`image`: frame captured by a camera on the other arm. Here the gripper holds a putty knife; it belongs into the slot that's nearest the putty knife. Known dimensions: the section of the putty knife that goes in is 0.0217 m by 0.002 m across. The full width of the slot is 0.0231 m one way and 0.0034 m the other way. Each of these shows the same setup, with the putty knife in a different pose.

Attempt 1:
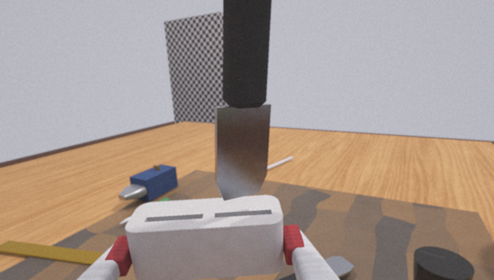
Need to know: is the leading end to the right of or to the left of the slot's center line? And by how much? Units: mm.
Left, 0.3 mm
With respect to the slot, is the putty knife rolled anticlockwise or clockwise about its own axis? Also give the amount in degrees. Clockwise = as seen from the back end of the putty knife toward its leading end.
Anticlockwise, 25.5°

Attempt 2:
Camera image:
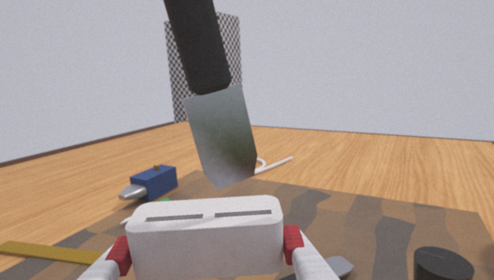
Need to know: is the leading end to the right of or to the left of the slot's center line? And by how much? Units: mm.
Left, 2.0 mm
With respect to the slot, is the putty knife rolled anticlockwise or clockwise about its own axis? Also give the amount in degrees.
Anticlockwise, 21.2°

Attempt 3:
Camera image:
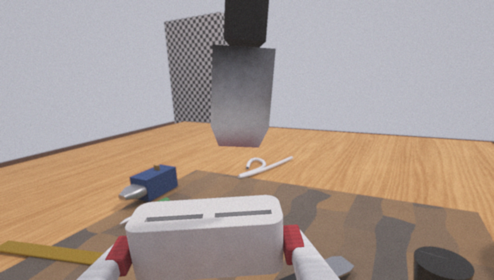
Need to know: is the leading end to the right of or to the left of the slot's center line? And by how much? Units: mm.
Left, 0.1 mm
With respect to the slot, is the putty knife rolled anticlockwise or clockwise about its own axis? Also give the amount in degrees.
Anticlockwise, 1.5°
